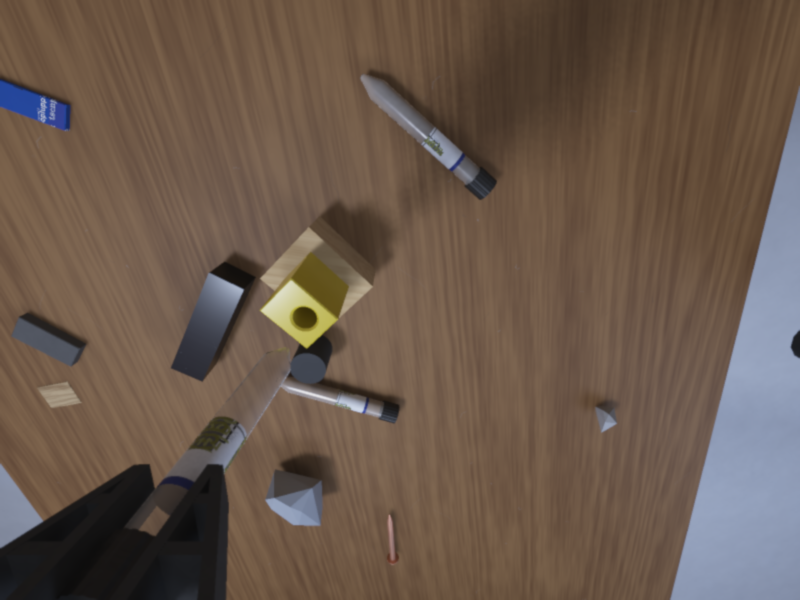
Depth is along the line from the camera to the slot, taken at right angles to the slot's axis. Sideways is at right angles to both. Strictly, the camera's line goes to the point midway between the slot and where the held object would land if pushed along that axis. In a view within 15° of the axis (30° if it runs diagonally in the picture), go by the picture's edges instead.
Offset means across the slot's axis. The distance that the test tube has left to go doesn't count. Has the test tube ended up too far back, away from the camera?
No
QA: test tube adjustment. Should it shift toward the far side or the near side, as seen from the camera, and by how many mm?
Far side, 3.5 mm
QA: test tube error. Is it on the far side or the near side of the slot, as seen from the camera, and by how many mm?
Near side, 3.5 mm
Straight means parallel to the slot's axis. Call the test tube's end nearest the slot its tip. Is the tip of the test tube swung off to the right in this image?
Yes.
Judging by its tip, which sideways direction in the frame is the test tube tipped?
Right
